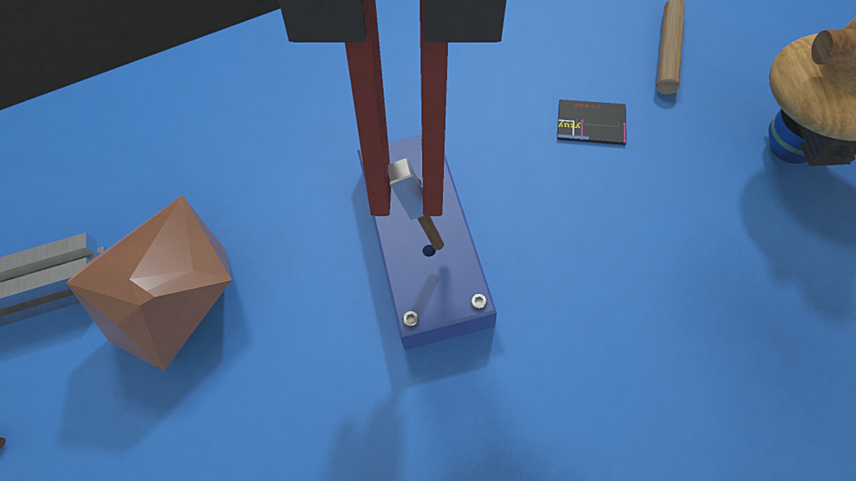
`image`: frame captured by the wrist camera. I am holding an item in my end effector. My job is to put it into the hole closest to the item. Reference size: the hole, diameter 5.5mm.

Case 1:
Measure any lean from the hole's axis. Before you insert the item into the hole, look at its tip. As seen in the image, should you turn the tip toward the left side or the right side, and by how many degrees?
The left side, 11 degrees
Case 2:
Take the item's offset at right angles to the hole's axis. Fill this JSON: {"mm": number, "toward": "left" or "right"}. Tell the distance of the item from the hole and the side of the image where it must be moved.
{"mm": 3.9, "toward": "left"}
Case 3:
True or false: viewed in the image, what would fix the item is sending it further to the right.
False
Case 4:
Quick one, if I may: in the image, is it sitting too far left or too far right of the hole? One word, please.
right
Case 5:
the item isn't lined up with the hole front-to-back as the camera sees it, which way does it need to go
back, away from the camera
